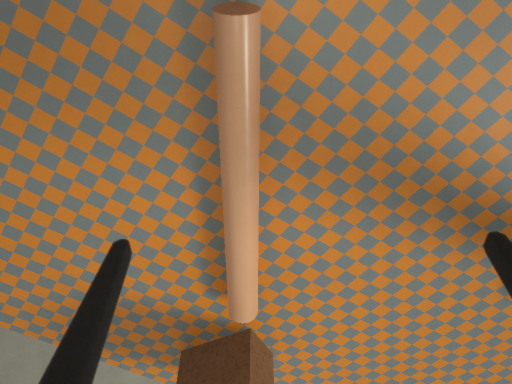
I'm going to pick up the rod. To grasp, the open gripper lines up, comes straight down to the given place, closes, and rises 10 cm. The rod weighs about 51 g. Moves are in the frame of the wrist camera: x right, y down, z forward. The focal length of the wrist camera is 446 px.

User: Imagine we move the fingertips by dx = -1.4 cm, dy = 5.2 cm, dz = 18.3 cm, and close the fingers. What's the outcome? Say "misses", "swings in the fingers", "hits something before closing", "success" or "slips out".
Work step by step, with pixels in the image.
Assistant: Open fingertips: (188, 292) and (317, 290)
Their height above the table: 0.7 cm
Way in: clear.
The fingers overlap it by 1.3 cm from their tips.
Width at the pads: 1.8 cm
Once gripped, the pads press on it head-on.
Weight: about 51 g
Center of mass: (240, 196), 8.0 cm horizontally from the middle of where it's gripped
The pads can hold that.
Answer: success

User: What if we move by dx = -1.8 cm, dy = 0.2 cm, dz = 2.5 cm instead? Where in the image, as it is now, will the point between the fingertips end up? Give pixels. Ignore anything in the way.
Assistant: (235, 241)

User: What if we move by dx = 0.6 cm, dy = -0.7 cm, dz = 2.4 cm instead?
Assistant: (317, 210)

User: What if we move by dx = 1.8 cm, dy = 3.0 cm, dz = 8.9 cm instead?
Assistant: (323, 288)

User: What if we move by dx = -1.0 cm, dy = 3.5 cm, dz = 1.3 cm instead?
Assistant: (264, 368)

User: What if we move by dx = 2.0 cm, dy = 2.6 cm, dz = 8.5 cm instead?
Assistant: (330, 279)

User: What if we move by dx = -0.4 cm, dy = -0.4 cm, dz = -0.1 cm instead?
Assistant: (289, 226)

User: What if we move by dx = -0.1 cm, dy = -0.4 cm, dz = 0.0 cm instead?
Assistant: (303, 226)

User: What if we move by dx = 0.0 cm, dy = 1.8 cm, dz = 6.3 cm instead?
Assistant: (287, 272)
